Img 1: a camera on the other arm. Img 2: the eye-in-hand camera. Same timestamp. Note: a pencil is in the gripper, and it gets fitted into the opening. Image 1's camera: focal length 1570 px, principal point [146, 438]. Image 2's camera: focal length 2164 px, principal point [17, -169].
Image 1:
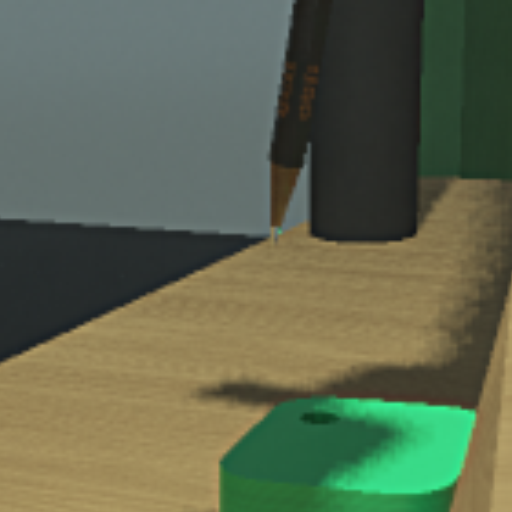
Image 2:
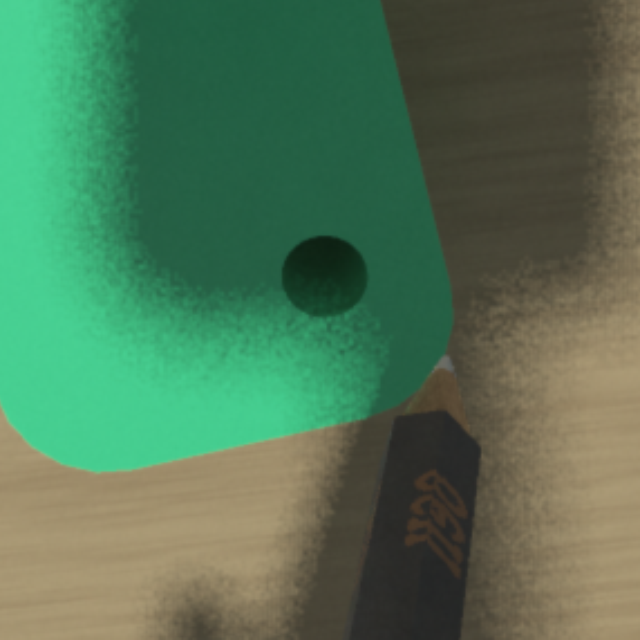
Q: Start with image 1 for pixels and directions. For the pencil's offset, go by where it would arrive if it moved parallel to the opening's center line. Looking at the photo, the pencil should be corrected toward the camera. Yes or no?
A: No
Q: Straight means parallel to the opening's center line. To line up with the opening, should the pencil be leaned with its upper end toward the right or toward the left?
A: Its upper end should be leaned toward the left.
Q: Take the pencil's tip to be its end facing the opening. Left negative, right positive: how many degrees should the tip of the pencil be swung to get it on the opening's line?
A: 9°
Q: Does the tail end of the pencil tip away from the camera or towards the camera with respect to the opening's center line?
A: towards
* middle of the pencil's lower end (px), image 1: [272, 245]
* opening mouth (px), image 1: [319, 417]
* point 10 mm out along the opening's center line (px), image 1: [320, 373]
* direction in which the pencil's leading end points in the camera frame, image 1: [-0.12, 0.90, 0.41]
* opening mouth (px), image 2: [324, 276]
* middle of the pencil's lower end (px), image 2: [445, 360]
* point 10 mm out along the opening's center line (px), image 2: [332, 315]
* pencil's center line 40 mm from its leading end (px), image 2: [405, 609]
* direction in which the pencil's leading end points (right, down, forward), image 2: [0.25, -0.17, 0.95]
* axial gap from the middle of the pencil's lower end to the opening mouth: 38 mm
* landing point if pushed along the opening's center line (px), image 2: [395, 202]
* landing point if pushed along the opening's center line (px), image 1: [273, 422]
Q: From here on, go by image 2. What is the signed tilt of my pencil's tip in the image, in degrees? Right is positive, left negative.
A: 11°
